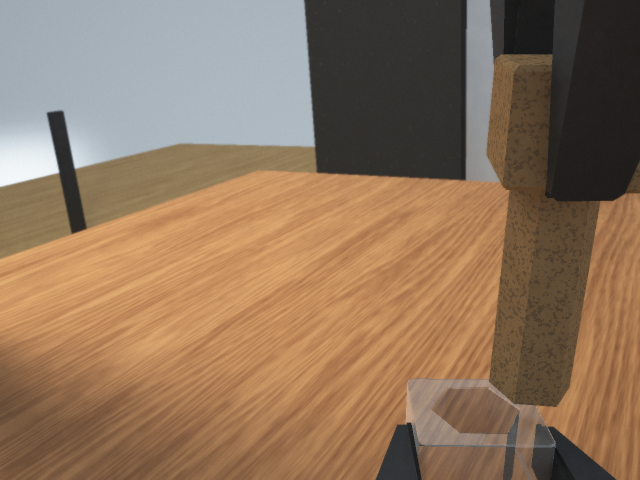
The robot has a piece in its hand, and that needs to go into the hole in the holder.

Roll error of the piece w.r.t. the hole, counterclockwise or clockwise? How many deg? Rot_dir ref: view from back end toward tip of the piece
6.1° clockwise
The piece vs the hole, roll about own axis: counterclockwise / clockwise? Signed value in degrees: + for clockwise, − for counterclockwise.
6.1
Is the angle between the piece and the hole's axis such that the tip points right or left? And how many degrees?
0.8° left
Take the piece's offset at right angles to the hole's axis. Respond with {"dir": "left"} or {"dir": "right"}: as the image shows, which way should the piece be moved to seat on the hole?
{"dir": "left"}
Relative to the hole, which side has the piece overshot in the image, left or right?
Right
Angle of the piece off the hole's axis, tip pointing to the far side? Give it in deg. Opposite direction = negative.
2.7
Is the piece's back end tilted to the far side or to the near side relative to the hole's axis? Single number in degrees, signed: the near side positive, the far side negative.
2.7
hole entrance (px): x=475, y=408
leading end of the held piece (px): x=528, y=384
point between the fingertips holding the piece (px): x=552, y=176
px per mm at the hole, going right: 4.4
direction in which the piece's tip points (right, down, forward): [0.01, 0.93, 0.36]
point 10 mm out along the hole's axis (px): x=478, y=371
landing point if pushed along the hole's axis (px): x=525, y=410
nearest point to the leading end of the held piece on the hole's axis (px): x=477, y=382
